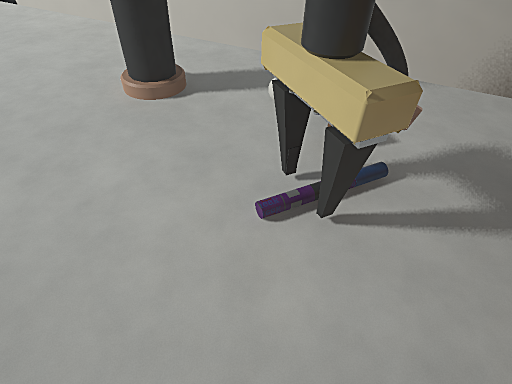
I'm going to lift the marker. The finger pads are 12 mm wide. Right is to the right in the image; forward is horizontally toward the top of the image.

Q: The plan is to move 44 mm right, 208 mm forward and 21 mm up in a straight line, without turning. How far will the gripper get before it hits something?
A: About 19 mm
